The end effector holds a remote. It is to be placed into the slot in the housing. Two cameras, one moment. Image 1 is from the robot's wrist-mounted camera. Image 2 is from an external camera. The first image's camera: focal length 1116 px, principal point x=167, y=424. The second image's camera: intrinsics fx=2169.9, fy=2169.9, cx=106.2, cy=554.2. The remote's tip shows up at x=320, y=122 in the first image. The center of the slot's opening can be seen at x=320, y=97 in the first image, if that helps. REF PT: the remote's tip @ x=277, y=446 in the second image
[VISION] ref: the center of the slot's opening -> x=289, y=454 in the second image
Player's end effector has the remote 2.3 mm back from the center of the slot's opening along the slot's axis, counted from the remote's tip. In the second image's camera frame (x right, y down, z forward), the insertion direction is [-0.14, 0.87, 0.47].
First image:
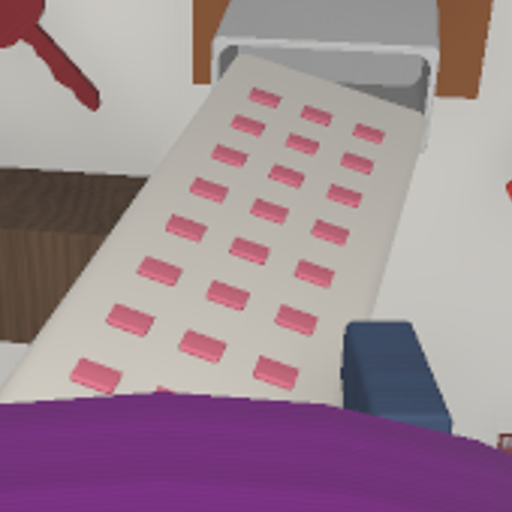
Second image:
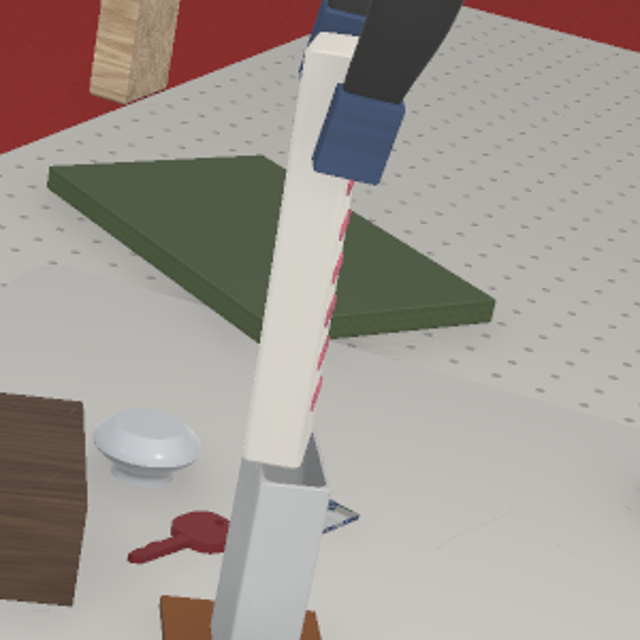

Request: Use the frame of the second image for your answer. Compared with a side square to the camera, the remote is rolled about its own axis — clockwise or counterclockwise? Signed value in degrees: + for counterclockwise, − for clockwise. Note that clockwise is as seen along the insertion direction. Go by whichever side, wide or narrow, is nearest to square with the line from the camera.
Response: -4
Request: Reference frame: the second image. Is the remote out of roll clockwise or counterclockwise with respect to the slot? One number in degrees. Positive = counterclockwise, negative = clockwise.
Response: -13
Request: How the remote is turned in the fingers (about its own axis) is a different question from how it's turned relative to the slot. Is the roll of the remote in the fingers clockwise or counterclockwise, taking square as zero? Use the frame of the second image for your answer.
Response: clockwise
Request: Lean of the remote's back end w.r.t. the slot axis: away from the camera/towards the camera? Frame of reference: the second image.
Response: away
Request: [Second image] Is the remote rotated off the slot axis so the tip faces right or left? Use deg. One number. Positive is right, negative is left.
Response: 2
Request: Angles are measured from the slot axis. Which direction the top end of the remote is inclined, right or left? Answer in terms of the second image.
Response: It is inclined to the left.
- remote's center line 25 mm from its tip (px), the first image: x=292, y=179
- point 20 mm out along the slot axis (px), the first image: x=312, y=140
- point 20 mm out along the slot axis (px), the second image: x=301, y=389
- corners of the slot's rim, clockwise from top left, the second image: x=252, y=422, x=311, y=428, x=327, y=488, x=265, y=481
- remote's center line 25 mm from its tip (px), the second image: x=291, y=361
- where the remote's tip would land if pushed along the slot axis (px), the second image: x=275, y=453
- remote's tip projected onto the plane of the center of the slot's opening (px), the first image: x=321, y=117
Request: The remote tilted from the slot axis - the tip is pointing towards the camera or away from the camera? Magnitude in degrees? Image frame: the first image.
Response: 1 degree towards
